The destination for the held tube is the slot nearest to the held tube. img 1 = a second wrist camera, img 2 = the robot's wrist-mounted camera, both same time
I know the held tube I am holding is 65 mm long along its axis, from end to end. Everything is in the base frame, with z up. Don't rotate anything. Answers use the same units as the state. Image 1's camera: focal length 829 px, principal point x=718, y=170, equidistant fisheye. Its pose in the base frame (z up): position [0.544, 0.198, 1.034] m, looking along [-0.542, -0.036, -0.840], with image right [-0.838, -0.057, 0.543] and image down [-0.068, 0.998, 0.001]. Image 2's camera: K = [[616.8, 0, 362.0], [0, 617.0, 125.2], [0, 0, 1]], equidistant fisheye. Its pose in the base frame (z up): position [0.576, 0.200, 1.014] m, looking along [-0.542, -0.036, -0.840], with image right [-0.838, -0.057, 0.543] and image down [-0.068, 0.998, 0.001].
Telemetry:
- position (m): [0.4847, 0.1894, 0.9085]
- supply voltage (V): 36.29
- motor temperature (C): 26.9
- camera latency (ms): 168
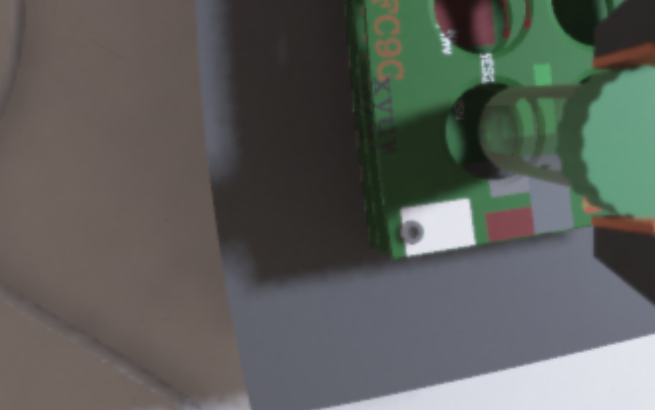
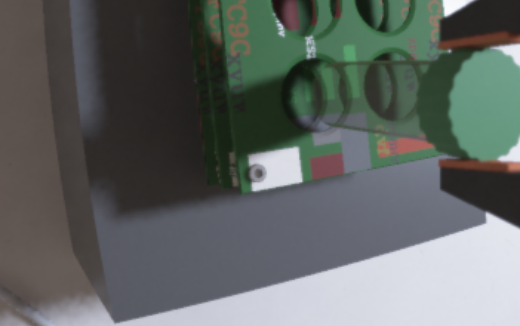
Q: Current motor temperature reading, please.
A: 26.9 C
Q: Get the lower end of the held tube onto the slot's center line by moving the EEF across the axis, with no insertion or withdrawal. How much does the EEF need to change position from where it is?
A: [0.0038, 0.0003, 0.0000]
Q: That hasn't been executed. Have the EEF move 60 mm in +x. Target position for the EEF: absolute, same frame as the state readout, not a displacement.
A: [0.5447, 0.1894, 0.9085]
